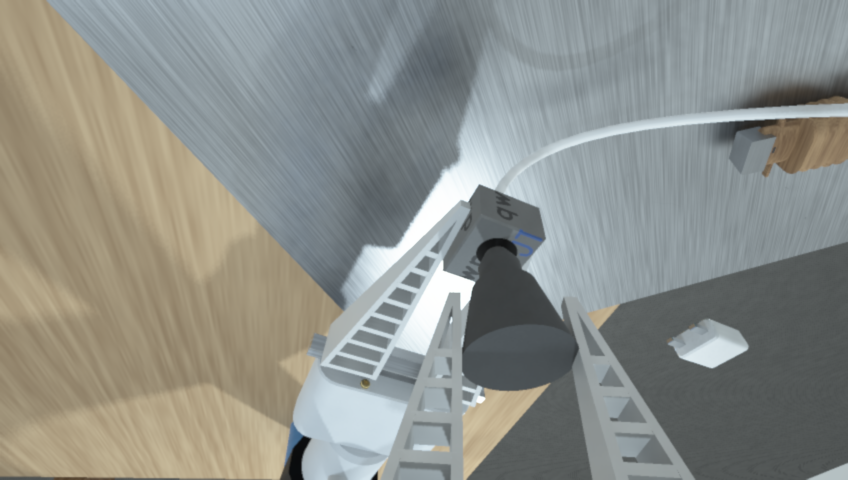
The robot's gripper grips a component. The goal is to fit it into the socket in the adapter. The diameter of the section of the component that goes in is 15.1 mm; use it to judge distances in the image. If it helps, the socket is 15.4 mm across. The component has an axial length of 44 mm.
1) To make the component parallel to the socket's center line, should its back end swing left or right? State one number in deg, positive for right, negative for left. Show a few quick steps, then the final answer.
Tip at (496, 255)
30 mm back along its center line: (510, 321)
If it were straight, that would be at (502, 321)
The difference has a component of 8.0 px right
At about 3.23 px/mm, that's 8.0 / 3.23 = 2.5 mm
Its back end leans asin(2.5 / 30) = 5° that way, so its tip points left
Answer: -5
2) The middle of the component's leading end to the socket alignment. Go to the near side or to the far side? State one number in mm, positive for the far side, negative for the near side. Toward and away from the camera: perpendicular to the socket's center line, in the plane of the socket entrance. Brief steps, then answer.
Tip at (496, 255), socket at (496, 253)
Gap along the axis ≈ 3.3 mm
Pushed straight in, it lands at (495, 248)
Its miss has a component of 4.2 px to the near side
Scale that way ≈ 1.94 px/mm
Offset = 4.2 / 1.94 = 2.2 mm
Answer: 2.2
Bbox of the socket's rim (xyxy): [476, 237, 517, 267]
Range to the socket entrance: 16.4 cm
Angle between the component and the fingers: 5°
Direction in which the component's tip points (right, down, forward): [-0.02, -0.67, 0.74]
